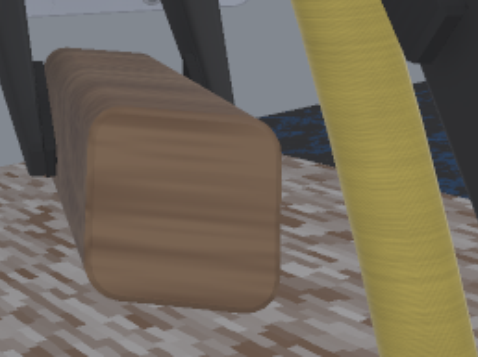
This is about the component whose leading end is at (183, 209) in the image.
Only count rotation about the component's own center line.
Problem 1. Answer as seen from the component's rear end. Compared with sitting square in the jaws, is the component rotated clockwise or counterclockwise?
Counterclockwise

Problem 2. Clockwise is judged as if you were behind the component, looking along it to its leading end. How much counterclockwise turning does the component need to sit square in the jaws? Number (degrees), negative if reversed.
-7.1
